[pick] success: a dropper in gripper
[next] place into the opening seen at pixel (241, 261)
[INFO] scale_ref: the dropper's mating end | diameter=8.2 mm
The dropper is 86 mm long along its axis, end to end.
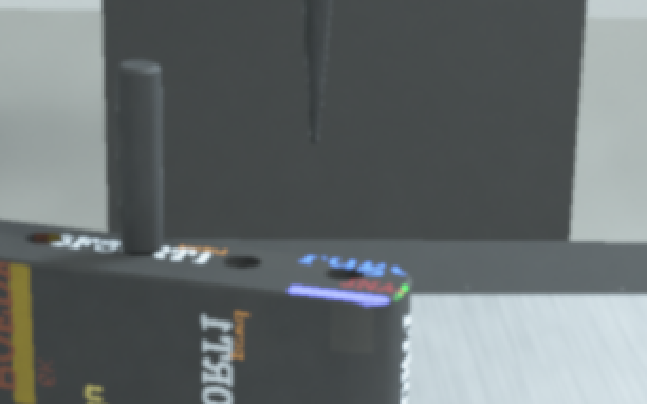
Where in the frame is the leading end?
(314, 142)
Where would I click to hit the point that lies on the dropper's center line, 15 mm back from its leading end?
(315, 72)
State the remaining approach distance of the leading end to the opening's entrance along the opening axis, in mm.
26.9 mm
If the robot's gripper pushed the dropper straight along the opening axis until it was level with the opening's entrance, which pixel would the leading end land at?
(312, 264)
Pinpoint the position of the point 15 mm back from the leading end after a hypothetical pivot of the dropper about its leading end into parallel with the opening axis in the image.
(315, 71)
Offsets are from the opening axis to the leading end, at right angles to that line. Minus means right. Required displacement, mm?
15.2 mm
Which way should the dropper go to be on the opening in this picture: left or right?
left
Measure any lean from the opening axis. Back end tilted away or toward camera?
toward
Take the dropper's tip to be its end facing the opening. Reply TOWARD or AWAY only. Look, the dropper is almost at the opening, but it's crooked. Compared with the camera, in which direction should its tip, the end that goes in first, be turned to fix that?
TOWARD
